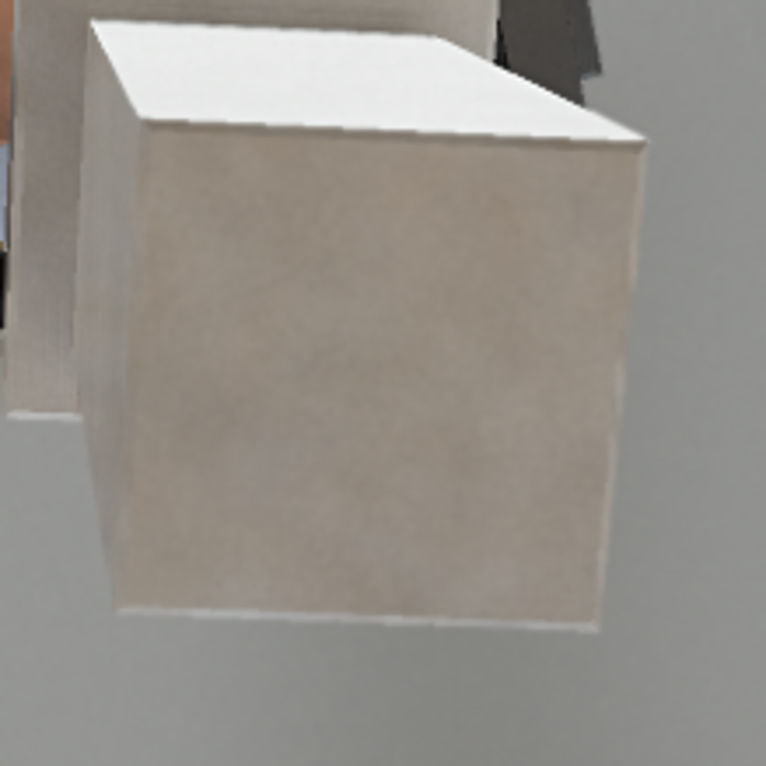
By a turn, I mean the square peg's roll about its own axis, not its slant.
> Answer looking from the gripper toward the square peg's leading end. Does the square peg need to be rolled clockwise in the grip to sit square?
yes
